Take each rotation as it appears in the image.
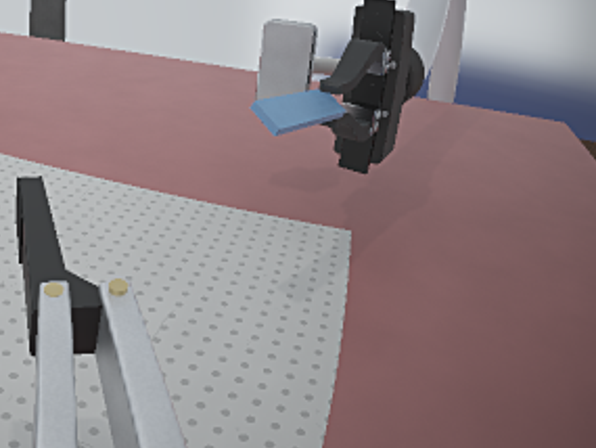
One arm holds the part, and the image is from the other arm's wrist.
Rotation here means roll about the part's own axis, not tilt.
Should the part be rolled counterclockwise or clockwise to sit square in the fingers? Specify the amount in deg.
counterclockwise, 30.2°
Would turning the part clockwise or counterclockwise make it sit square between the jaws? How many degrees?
counterclockwise, 30.2°
